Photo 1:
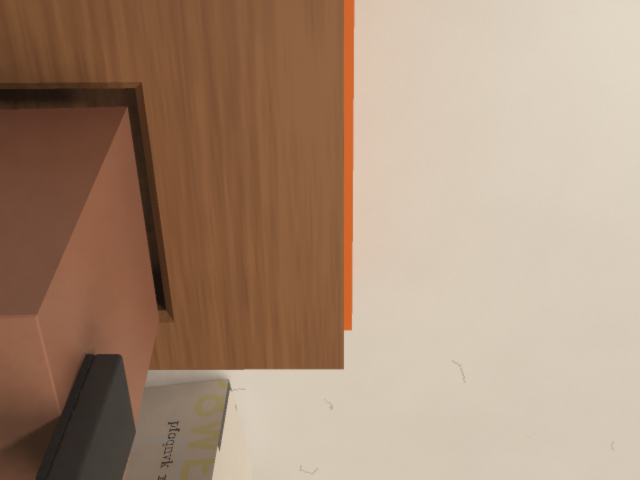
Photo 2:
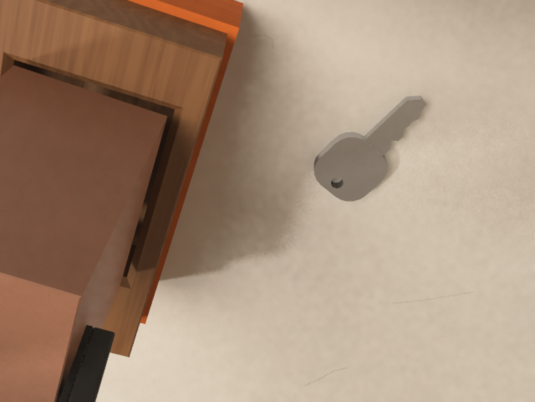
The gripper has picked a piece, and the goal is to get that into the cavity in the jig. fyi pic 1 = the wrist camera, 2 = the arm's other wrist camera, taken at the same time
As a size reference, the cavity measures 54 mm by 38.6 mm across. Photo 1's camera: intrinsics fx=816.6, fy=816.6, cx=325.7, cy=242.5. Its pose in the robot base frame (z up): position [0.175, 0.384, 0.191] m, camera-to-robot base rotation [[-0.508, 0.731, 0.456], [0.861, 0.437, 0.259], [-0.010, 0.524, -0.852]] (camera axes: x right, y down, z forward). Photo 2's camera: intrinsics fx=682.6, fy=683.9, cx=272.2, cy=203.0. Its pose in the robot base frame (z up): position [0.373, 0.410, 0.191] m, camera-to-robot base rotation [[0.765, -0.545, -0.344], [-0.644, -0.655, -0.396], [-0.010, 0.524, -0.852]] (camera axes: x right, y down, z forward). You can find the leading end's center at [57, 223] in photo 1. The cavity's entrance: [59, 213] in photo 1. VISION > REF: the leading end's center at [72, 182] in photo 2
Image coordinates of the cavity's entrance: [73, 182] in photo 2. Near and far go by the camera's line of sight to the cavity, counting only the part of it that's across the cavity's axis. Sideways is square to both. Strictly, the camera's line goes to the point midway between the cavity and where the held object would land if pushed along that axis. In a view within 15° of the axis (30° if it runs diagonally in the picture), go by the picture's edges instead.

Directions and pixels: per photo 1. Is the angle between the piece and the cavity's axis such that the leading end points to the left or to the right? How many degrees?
Left, 2.4°

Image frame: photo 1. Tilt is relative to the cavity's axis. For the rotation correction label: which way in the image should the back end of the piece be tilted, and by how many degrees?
Left, 2.4°

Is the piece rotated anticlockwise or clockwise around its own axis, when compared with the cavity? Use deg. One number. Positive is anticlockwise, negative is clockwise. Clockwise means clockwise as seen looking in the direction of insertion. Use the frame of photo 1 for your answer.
0.0

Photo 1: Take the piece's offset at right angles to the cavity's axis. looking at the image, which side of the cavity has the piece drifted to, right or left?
right

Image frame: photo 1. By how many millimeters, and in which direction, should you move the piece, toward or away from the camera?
1.1 mm toward the camera

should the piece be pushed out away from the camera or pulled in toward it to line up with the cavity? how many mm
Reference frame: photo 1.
pulled in toward the camera, 1.1 mm
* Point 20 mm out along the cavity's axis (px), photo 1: [29, 264]
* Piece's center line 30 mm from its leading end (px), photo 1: [17, 308]
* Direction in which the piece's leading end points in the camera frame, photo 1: [-0.04, -0.52, 0.85]
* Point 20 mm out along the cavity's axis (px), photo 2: [51, 226]
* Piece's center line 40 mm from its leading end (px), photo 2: [10, 279]
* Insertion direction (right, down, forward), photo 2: [0.01, -0.52, 0.85]
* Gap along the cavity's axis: 2.2 mm
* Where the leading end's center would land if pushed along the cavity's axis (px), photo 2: [74, 178]
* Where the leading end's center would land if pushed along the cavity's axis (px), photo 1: [60, 218]
